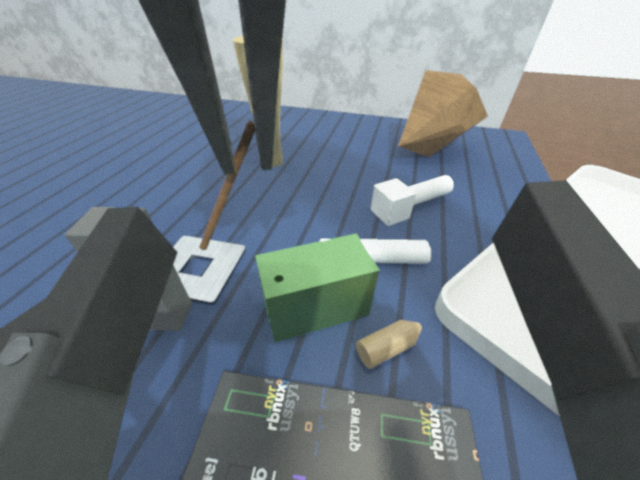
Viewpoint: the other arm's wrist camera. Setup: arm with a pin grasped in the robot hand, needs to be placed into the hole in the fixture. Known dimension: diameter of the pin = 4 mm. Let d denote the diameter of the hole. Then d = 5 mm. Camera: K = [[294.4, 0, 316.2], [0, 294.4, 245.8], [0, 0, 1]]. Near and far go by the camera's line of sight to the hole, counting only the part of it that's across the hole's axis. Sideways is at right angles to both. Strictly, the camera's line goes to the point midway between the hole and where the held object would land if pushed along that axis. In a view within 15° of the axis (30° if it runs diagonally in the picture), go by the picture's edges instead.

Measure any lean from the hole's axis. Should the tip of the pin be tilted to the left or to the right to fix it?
The tip should be tilted to the right.
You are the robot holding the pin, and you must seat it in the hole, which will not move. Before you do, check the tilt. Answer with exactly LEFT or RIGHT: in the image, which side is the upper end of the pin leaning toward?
RIGHT
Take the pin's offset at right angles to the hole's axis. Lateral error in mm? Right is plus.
-32.3 mm
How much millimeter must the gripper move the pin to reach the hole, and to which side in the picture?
32.3 mm to the right
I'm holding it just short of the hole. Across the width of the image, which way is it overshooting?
To the left.
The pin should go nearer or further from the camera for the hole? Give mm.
Nearer, 26.2 mm.
